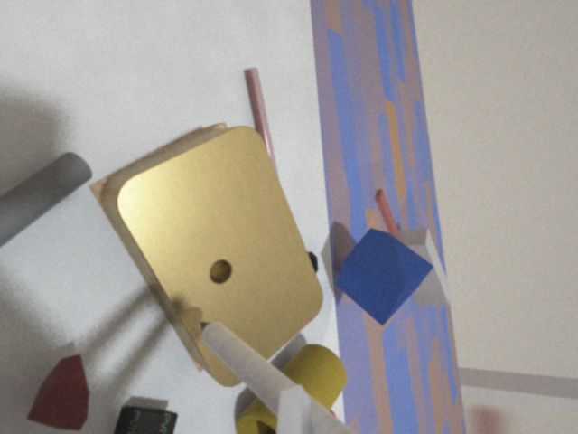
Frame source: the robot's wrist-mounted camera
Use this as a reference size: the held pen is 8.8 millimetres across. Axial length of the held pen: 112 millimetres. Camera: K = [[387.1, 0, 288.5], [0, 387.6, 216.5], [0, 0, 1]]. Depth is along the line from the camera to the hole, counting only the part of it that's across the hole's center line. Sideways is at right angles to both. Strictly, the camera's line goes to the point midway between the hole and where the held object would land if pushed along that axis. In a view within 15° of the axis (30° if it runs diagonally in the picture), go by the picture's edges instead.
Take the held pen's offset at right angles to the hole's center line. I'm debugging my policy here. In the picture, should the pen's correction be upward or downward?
Upward

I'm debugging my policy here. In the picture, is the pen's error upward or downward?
Downward

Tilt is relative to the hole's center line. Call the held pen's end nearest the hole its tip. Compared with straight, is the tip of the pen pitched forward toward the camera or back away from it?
The tip is pitched back away from the camera.

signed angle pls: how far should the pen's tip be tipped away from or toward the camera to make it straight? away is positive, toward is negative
-3°
